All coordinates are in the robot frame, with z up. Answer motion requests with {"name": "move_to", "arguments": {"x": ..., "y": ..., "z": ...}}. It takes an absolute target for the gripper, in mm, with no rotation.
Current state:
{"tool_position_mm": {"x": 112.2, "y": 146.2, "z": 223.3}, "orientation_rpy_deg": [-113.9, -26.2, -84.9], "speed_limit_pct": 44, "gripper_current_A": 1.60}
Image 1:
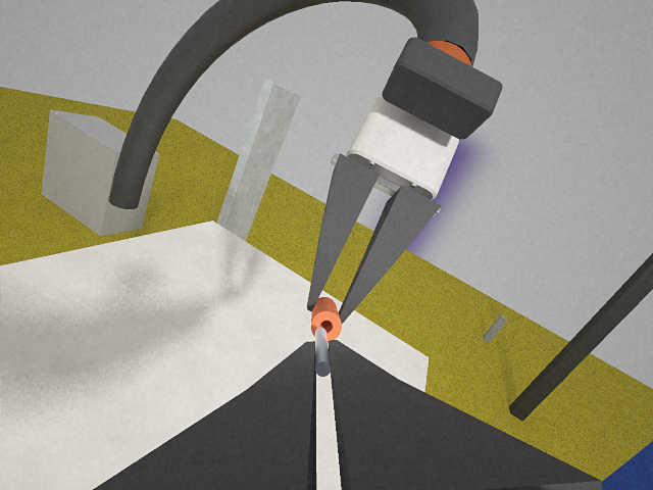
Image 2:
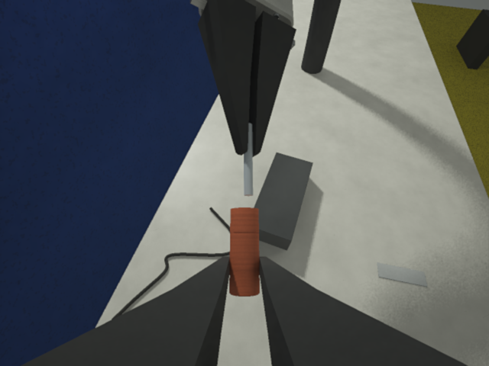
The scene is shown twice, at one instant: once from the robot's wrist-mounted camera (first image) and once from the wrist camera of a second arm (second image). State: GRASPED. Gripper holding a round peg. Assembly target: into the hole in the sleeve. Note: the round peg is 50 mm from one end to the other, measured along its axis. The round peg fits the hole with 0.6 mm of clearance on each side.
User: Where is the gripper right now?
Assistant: {"x": 112.2, "y": 146.2, "z": 223.3}
